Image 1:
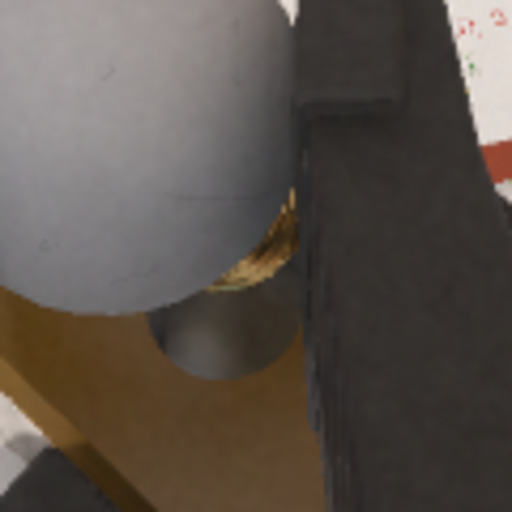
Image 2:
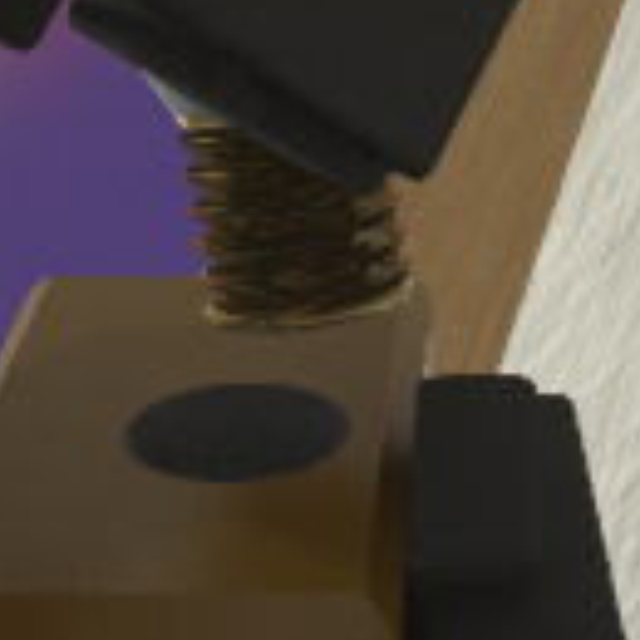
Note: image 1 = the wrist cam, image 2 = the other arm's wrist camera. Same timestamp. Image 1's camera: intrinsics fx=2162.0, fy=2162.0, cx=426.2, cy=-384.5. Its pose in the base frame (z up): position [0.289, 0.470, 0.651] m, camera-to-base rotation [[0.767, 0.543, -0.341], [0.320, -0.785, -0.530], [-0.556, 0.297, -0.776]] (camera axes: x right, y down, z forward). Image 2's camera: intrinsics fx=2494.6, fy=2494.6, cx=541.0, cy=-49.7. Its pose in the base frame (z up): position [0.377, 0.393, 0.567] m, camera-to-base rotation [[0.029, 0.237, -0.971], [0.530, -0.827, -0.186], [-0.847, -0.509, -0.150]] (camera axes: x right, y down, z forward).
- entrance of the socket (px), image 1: (226, 295)

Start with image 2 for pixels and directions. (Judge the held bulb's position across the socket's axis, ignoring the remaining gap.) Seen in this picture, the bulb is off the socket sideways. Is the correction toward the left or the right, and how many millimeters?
Toward the left, 4 mm
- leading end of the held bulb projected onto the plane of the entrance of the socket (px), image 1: (240, 235)

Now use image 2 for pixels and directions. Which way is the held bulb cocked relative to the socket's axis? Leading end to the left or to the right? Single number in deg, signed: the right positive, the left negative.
6

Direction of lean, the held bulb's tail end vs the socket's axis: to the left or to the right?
left
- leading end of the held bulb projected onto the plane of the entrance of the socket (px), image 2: (313, 411)
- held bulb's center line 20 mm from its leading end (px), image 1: (147, 138)
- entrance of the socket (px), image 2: (238, 430)
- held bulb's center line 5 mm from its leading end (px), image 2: (297, 217)
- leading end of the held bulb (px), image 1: (232, 214)
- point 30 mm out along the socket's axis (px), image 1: (183, 190)

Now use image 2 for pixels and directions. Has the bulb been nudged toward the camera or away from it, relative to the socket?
Away from it

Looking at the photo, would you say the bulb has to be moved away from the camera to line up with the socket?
No
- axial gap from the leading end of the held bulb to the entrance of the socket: 6 mm
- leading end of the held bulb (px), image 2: (310, 305)
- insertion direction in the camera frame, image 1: [0.01, 0.50, 0.87]

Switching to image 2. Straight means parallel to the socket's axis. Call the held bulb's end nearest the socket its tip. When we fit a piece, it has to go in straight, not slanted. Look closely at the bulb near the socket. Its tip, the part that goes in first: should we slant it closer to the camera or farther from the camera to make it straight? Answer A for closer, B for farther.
B

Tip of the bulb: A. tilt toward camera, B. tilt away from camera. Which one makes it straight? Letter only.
B

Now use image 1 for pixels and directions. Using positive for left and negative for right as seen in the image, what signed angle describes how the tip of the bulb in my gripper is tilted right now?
-11°

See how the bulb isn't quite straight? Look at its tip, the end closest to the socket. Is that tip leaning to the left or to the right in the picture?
Right
